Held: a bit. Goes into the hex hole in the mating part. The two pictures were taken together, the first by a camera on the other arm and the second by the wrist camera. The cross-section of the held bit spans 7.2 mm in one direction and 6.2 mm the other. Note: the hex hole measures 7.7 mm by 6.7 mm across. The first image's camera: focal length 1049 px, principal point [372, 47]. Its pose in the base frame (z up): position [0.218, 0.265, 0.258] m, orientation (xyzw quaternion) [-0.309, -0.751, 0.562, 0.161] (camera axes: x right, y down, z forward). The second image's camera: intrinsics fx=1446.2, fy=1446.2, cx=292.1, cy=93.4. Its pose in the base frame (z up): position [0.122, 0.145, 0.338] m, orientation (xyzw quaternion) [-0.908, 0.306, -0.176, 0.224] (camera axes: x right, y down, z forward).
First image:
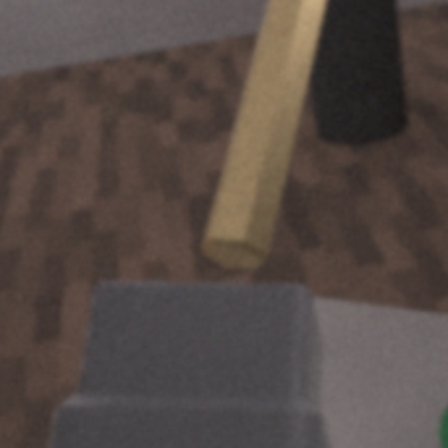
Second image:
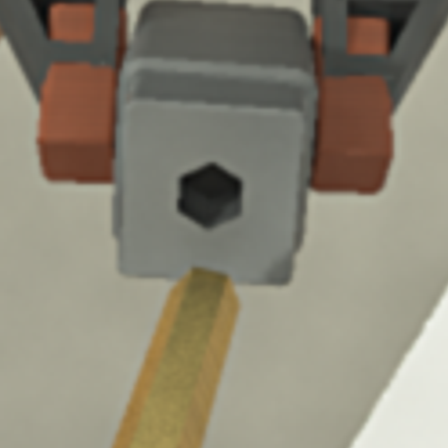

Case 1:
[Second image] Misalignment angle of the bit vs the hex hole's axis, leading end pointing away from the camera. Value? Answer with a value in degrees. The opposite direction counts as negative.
-6
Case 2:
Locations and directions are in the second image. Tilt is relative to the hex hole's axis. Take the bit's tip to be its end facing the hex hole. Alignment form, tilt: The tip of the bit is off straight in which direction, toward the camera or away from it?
The tip is off straight by 6° toward the camera.
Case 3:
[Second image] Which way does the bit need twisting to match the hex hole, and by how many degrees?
Clockwise, 23°
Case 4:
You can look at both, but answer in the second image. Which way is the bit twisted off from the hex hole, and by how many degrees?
Counterclockwise, 23°
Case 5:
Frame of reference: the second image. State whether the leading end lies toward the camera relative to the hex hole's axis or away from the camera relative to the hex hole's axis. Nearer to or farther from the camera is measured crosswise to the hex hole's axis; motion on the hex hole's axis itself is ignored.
Away
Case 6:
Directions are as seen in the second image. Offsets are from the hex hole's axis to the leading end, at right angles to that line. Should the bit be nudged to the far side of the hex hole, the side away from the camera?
No
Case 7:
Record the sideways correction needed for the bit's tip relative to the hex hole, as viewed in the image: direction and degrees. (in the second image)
Left, 7°
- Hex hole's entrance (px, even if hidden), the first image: [217, 314]
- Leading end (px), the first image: [233, 256]
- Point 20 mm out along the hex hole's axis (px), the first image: [237, 120]
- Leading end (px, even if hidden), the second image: [206, 294]
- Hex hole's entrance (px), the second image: [210, 196]
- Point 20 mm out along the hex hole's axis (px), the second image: [203, 276]
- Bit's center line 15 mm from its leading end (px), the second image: [179, 378]
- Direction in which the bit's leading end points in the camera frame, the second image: [0.11, -0.38, 0.92]
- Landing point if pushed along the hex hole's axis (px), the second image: [208, 261]
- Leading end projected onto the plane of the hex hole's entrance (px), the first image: [225, 335]
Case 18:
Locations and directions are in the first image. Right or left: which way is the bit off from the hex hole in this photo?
It's off to the right.
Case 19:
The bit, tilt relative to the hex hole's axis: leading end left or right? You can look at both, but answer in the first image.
Left
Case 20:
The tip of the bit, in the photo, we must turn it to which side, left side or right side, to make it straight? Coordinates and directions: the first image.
right
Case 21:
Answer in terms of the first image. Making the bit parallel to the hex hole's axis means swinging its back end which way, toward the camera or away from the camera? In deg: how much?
4° toward
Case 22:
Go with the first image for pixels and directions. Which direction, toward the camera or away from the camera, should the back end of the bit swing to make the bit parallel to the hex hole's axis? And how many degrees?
4° toward
